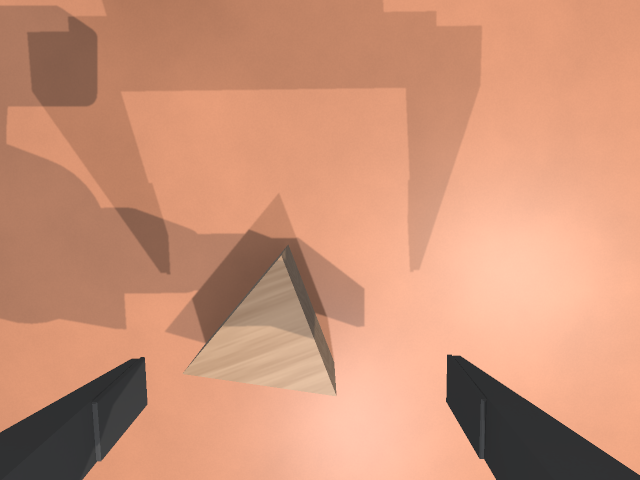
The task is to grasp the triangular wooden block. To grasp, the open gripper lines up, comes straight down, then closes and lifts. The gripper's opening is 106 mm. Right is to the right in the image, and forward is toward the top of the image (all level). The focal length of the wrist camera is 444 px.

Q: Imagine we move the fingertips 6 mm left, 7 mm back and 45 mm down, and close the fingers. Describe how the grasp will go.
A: It's held firmly, and lifts cleanly.

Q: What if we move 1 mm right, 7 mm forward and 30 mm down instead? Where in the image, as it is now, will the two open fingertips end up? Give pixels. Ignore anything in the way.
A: (175, 334) and (428, 331)

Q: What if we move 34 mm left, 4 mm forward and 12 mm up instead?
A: (28, 384) and (352, 381)
